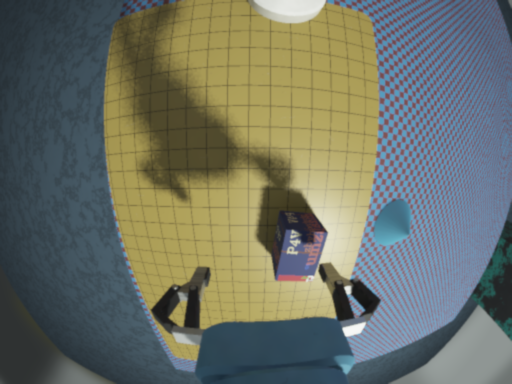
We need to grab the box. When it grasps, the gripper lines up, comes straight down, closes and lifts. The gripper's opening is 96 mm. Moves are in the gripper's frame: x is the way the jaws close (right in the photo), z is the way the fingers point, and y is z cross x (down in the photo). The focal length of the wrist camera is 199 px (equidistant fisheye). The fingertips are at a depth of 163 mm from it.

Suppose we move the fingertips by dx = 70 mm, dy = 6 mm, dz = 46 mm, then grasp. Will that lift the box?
No.

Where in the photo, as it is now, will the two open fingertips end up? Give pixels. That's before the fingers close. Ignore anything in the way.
(282, 247) and (359, 241)

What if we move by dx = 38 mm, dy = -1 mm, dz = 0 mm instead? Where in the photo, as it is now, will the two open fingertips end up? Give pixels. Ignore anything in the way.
(253, 270) and (355, 261)

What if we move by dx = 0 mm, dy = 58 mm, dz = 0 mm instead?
(218, 311) and (309, 308)
